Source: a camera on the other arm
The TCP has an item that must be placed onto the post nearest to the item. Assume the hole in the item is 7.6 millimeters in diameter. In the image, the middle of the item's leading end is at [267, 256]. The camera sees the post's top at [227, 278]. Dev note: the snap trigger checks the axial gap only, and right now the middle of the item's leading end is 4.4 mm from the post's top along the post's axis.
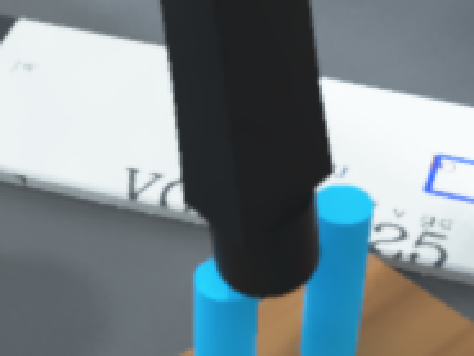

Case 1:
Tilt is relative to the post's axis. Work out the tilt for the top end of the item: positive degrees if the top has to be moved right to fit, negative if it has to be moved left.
+6°

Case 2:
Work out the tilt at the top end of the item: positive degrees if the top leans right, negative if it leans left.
-6°

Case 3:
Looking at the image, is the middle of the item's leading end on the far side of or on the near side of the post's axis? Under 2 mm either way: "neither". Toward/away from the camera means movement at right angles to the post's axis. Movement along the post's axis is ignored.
neither

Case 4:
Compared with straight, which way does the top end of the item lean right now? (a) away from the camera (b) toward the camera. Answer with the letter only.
b

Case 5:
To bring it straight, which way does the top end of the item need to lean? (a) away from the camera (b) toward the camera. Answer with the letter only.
a

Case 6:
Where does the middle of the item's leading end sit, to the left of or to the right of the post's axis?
right

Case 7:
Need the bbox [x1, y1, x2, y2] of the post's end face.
[194, 256, 259, 301]

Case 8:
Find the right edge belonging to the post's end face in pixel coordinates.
[259, 279]

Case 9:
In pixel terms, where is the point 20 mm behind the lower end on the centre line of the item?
[250, 124]

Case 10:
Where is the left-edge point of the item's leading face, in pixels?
[215, 258]

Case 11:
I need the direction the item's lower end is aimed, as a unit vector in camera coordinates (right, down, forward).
[0.11, 0.47, 0.88]

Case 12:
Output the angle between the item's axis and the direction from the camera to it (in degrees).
37

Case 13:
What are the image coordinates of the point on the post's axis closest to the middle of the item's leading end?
[227, 246]

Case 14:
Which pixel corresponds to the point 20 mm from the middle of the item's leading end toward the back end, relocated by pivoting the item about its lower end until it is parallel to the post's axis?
[276, 93]

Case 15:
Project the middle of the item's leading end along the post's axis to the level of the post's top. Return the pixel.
[265, 288]
